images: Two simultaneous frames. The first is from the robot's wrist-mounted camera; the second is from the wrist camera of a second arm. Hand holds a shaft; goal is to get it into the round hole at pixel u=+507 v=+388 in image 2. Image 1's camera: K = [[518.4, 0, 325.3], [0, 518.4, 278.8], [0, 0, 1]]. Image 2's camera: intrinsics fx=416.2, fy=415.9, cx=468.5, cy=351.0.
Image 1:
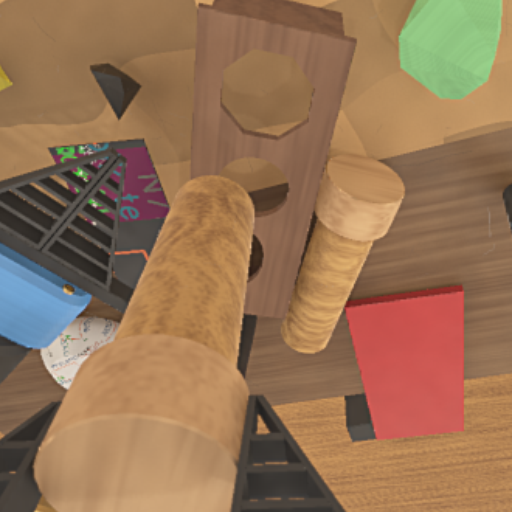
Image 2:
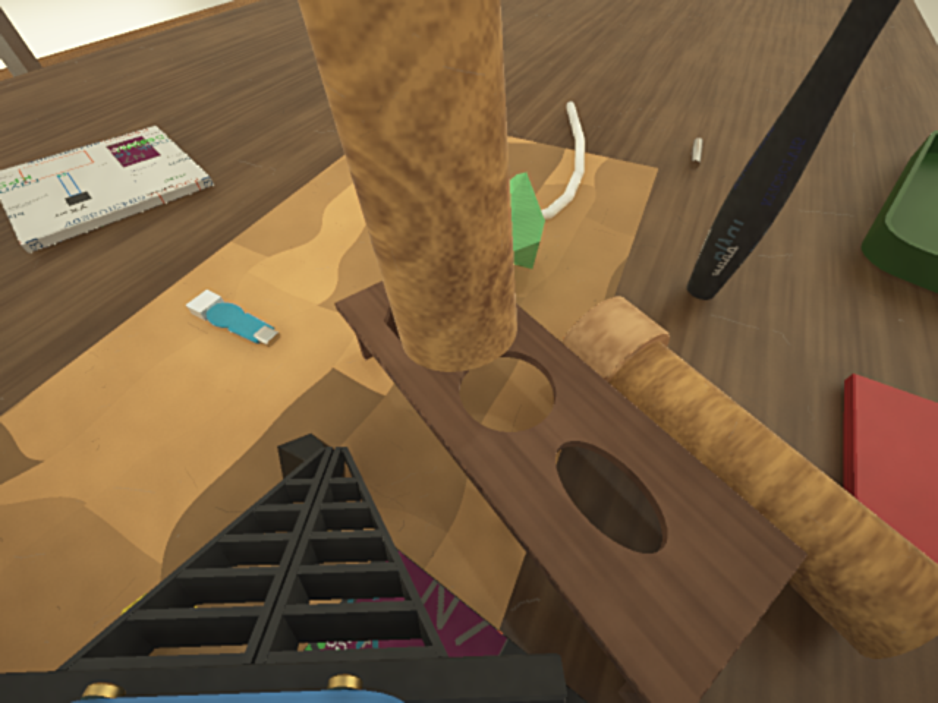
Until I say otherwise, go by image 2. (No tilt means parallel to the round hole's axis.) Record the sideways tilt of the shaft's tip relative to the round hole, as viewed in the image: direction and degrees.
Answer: Right, 7.7°
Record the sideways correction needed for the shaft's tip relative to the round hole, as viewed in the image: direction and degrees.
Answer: Left, 7.7°
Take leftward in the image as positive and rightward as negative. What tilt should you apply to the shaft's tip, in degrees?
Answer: 7.7°
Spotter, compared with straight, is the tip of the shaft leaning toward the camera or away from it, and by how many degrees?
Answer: Toward the camera, 8.6°
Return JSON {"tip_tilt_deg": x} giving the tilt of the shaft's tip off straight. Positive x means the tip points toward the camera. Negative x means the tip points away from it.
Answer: {"tip_tilt_deg": 8.6}
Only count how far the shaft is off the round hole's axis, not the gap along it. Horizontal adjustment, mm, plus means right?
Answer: 15 mm
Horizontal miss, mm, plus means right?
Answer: -15 mm
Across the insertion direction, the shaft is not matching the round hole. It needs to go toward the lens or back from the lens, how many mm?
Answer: Back from the lens, 3 mm.
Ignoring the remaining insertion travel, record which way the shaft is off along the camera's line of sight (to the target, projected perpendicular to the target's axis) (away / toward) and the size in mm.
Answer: Toward, 3 mm
